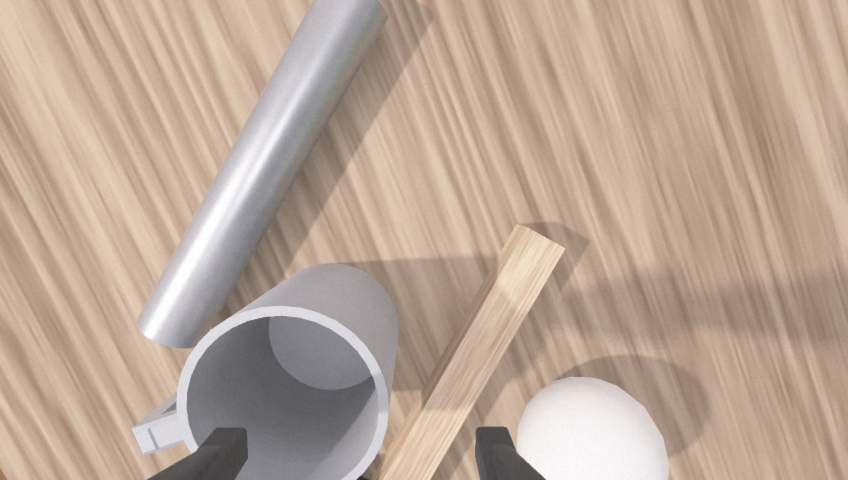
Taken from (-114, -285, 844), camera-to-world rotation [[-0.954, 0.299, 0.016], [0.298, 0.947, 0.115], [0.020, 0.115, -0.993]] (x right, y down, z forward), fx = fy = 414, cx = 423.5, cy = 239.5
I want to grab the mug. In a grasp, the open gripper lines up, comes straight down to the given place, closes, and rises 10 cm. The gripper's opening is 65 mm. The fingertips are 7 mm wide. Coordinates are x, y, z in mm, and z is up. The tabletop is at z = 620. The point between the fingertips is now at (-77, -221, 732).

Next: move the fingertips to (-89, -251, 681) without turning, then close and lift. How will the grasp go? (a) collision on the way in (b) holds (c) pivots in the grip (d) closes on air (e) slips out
a
